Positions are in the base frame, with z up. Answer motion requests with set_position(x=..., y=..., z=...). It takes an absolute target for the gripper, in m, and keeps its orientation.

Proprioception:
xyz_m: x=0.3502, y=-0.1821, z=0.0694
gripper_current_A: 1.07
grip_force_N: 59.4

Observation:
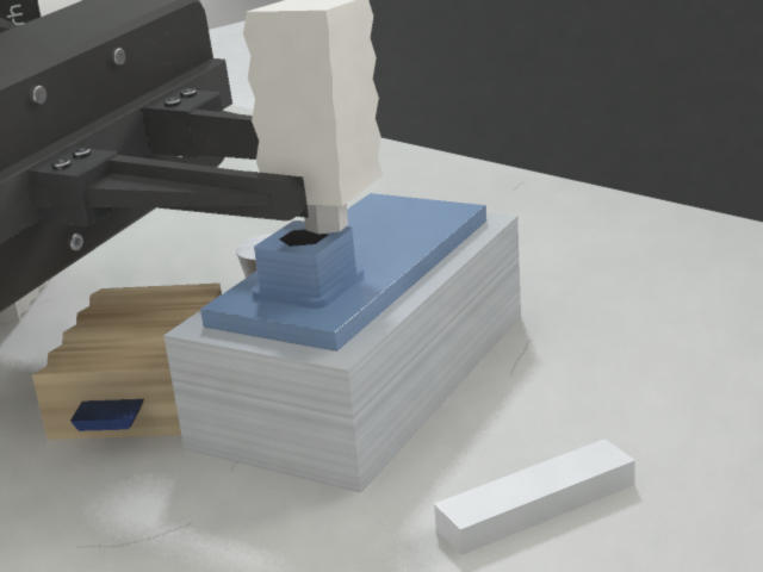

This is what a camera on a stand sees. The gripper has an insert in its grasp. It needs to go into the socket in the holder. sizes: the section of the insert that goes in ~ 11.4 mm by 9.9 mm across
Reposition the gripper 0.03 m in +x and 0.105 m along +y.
set_position(x=0.3802, y=-0.0771, z=0.0694)
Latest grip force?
59.4 N
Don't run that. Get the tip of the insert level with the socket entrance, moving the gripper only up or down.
set_position(x=0.3502, y=-0.1821, z=0.0689)
